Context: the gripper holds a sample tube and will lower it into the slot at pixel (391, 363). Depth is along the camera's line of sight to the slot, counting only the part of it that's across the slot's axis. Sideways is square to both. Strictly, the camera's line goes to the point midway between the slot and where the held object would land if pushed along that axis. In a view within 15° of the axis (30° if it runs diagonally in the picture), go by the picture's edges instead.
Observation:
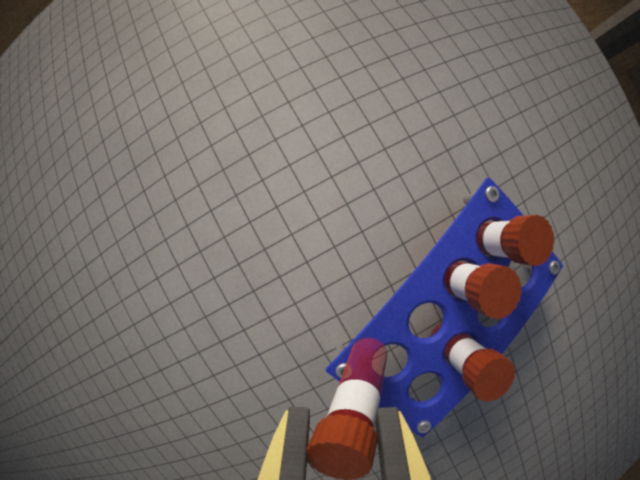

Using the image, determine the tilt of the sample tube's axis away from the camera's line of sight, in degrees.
36
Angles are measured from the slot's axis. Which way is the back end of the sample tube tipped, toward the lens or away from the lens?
Away from the lens
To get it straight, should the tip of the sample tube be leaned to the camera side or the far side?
Lean it 5° to the far side.
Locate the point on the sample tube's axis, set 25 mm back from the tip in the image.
(358, 392)
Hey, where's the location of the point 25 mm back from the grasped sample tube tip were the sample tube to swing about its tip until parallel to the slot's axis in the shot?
(381, 379)
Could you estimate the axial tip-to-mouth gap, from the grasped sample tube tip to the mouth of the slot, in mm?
4.2
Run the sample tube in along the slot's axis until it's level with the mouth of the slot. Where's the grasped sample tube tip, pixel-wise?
(368, 348)
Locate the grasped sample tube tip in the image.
(369, 351)
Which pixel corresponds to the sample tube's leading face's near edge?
(363, 339)
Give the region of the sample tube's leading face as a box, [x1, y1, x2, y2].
[354, 338, 385, 364]
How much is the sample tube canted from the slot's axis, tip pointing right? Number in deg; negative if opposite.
20
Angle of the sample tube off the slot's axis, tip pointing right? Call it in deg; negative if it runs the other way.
20
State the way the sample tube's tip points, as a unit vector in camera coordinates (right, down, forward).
[0.26, -0.23, 0.94]
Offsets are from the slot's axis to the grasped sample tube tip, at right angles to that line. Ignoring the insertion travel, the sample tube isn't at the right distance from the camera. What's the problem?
It's too close to the camera.
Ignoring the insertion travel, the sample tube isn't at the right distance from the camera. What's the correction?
Move it farther from the camera.
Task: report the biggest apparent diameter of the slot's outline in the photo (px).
38
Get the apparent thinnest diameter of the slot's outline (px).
32
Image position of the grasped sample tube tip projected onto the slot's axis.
(393, 367)
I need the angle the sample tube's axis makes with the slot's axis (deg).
21
